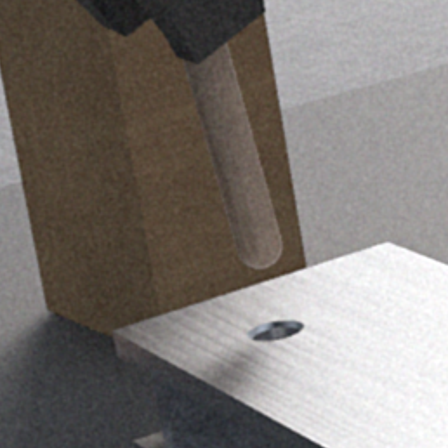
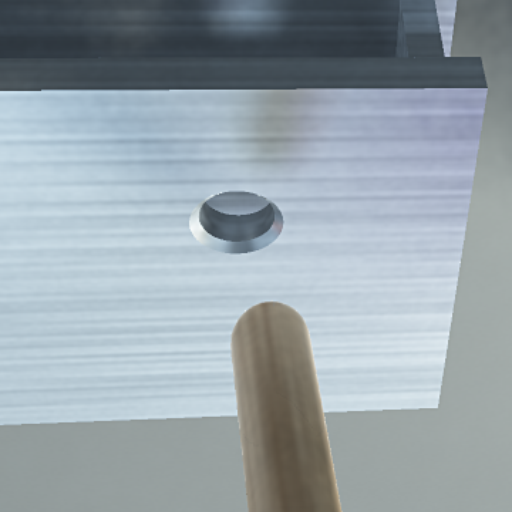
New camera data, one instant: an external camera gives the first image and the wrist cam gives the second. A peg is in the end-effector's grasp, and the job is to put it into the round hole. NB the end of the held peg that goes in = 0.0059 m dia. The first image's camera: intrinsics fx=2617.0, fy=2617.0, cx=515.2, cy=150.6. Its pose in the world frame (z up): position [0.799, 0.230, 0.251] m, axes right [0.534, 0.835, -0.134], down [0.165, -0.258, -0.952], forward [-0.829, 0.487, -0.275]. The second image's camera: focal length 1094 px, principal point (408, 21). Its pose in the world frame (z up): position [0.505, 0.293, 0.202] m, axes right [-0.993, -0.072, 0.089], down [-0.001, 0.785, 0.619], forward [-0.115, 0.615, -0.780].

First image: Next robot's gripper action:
Tilt the peg's rear end 6 degrees to the right and 5 degrees nearer to the camera, pivoting on its tip. Move the peg 2.7 mm nearer to the camera. Then push it straight in.
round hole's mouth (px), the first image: (275, 330)
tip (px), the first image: (265, 266)
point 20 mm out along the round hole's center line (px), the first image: (250, 182)
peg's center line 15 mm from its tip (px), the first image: (234, 155)
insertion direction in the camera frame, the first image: [0.13, 0.95, 0.28]
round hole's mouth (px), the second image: (236, 223)
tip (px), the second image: (266, 311)
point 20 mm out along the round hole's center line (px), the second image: (226, 452)
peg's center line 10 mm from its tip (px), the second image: (282, 424)
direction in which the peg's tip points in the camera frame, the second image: [-0.22, -0.57, 0.79]
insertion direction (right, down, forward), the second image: [-0.09, -0.62, 0.78]
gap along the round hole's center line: 7.8 mm
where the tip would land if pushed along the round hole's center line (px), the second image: (267, 232)
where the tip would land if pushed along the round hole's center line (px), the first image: (274, 323)
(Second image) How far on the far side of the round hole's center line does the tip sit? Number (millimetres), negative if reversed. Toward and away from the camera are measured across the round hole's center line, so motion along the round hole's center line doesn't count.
1.1
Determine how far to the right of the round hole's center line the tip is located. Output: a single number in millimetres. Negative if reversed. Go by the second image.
2.5
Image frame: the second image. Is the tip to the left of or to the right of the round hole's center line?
right
